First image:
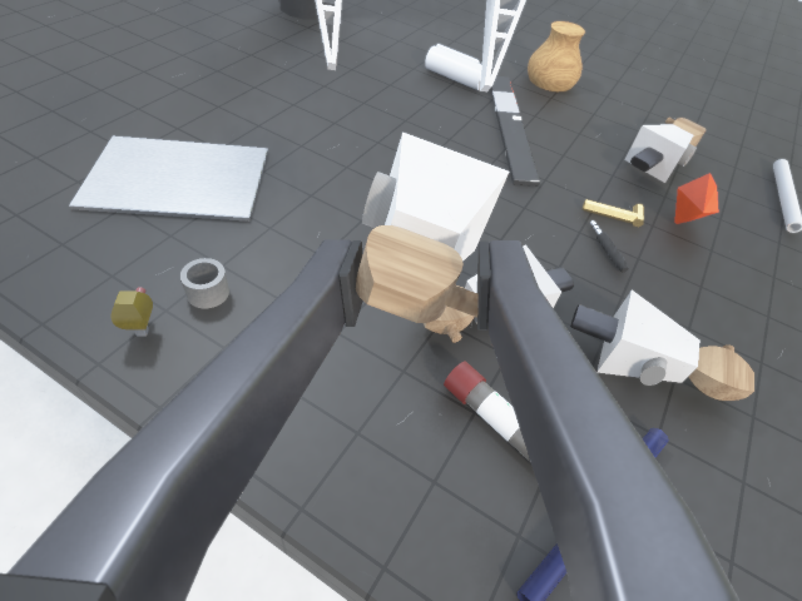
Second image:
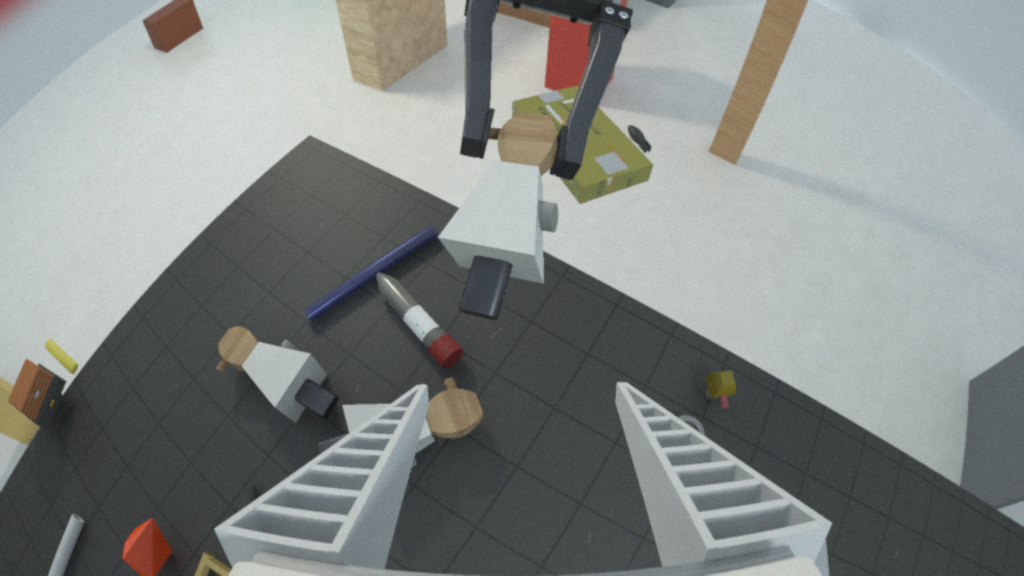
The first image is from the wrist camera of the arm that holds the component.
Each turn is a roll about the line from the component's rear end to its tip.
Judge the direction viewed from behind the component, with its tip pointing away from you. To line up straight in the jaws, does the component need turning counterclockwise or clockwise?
counterclockwise
